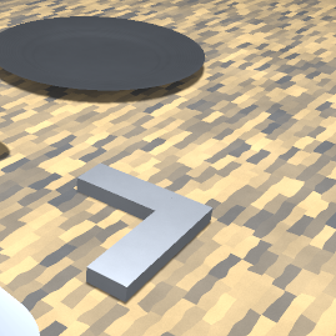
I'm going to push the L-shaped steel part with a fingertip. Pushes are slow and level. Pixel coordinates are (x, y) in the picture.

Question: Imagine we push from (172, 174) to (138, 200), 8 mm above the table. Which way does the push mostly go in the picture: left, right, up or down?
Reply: left

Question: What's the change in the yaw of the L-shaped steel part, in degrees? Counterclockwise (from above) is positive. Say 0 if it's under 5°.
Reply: 9
